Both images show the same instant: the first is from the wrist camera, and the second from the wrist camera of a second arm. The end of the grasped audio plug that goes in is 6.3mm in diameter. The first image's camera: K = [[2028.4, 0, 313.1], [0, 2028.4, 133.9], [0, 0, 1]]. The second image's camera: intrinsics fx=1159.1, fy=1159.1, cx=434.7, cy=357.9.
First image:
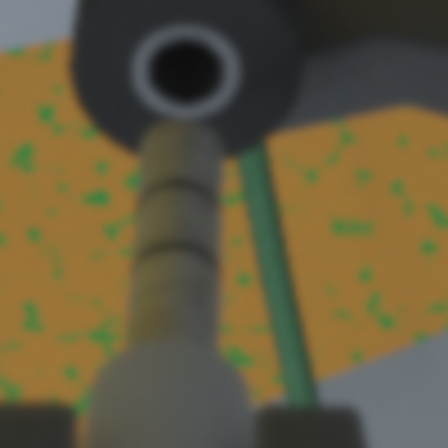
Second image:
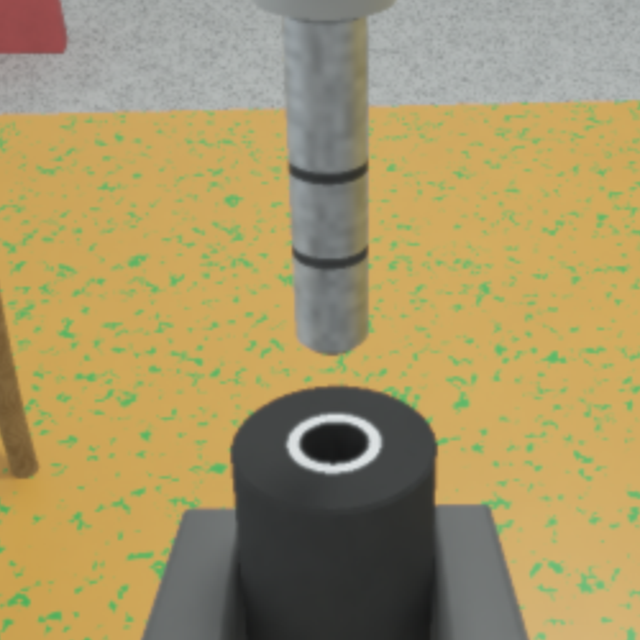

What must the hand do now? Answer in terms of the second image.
It's lined up and straight, so push it straight in.
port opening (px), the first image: (186, 71)
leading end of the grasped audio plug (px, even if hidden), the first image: (182, 147)
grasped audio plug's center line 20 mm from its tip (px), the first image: (174, 308)
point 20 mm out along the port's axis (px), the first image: (180, 213)
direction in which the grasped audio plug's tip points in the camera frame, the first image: [-0.03, -0.54, 0.84]
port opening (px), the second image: (334, 442)
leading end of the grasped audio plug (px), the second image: (332, 341)
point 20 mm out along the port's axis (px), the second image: (329, 253)
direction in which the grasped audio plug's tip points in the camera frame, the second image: [-0.03, 0.83, 0.56]
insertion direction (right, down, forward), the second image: [-0.03, 0.83, 0.56]
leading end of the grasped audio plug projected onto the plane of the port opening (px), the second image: (334, 442)
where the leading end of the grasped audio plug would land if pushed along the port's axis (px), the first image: (185, 71)
